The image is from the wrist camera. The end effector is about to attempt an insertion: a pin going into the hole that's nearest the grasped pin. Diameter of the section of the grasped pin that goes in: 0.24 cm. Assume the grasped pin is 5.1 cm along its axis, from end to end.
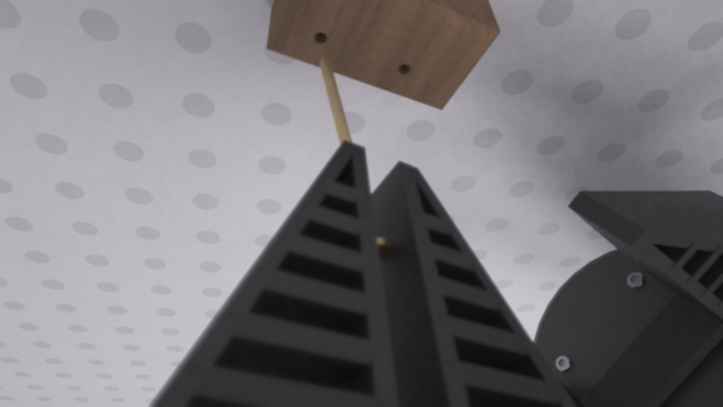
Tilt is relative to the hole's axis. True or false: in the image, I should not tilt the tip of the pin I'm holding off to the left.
True

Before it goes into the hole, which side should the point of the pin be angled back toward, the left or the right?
It should be angled back toward the right.

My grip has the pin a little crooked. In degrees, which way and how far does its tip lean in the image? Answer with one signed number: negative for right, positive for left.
10°

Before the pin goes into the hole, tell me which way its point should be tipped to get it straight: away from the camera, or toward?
Away

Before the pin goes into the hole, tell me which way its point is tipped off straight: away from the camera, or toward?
Toward

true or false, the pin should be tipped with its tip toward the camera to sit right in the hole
false
